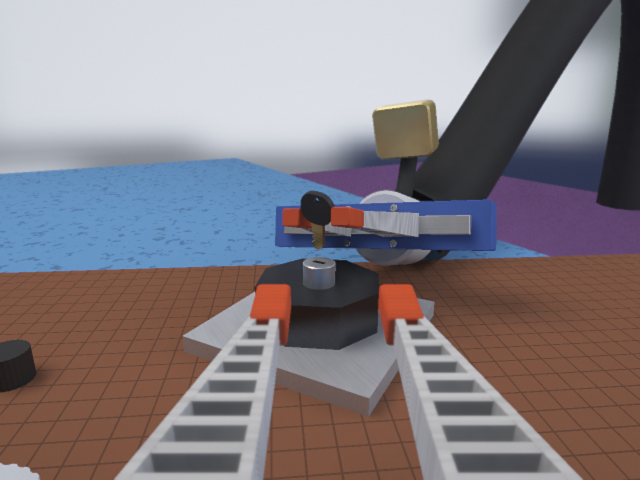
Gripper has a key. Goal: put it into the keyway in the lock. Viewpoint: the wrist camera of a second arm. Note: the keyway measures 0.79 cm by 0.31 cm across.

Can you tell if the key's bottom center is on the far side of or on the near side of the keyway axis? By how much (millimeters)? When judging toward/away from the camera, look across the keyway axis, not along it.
far side, 1.5 mm
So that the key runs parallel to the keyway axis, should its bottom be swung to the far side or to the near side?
near side
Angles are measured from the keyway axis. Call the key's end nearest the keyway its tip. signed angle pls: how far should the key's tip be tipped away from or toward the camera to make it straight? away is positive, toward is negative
-20.1°
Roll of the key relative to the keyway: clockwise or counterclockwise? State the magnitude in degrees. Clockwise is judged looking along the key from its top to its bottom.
Hard to tell from this view: somewhere between 15.0 degrees clockwise and 21.0 degrees counterclockwise. A closer look or another angle would help.
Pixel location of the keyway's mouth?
(319, 262)
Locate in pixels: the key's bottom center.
(318, 248)
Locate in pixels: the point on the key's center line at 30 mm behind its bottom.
(317, 204)
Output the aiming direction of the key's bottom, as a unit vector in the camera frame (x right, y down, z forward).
[0.01, 0.79, 0.62]
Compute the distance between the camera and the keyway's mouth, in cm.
26.0 cm
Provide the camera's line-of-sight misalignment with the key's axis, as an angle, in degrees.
51.0 degrees
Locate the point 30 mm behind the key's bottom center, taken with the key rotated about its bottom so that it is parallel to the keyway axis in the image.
(318, 197)
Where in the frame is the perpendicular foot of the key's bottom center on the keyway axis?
(319, 249)
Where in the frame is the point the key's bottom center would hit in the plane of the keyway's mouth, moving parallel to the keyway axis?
(318, 261)
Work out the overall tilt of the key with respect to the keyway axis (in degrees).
20.1 degrees
